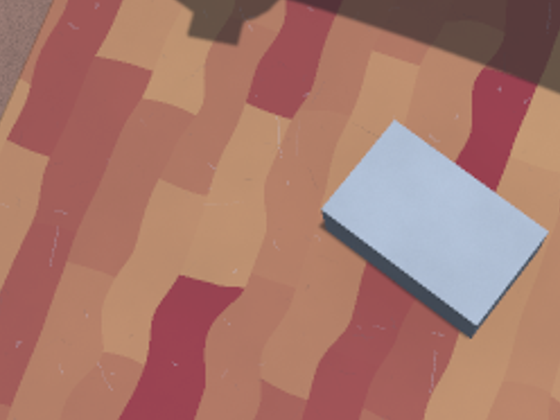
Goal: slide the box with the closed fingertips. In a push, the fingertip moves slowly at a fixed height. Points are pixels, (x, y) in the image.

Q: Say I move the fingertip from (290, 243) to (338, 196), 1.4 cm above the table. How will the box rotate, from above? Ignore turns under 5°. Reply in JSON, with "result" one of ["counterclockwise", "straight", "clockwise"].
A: {"result": "clockwise"}
